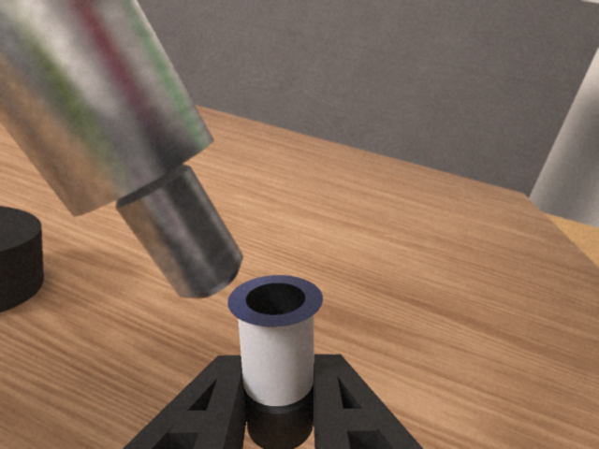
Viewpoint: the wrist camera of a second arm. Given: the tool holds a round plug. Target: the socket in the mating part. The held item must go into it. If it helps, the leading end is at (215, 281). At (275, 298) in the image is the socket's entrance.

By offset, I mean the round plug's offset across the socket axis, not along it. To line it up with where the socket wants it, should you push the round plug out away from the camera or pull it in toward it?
Push out
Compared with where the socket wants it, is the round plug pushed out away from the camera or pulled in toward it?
Pulled in
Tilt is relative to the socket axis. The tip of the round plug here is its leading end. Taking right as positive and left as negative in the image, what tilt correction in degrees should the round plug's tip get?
-25°
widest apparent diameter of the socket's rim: 60 px
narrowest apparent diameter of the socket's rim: 32 px
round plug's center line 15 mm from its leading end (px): (140, 166)
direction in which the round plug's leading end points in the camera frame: [0.42, 0.83, 0.37]
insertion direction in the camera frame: [0.01, 0.93, 0.36]
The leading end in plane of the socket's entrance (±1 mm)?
no
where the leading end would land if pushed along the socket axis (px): (222, 342)
